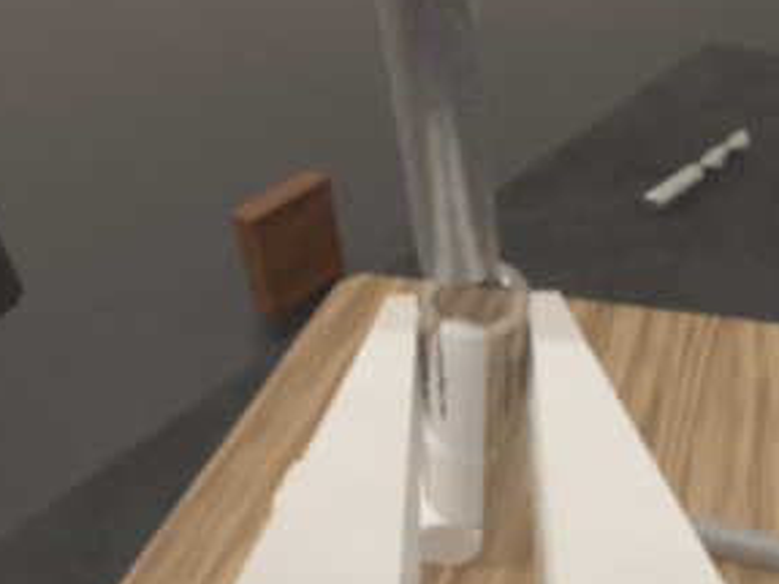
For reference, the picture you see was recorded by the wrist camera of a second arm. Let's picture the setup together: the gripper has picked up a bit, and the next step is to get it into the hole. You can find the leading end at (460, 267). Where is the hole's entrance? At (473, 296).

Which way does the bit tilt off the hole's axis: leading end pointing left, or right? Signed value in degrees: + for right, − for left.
4.4
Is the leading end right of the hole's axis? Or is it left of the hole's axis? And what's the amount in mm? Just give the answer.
2.0 mm left
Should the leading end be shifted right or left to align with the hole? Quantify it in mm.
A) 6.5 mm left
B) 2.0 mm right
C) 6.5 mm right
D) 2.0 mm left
B
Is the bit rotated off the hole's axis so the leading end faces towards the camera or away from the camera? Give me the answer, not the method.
towards
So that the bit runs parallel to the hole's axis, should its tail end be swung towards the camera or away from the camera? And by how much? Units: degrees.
5.0° towards
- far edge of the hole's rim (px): (472, 269)
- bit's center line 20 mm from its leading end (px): (446, 154)
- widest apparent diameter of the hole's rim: 78 px
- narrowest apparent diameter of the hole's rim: 54 px
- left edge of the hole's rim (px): (434, 297)
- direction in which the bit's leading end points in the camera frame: [0.10, 0.72, 0.69]
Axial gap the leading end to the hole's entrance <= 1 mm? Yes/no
no
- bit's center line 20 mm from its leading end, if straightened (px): (457, 161)
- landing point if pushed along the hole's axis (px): (461, 293)
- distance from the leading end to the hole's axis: 2.1 mm
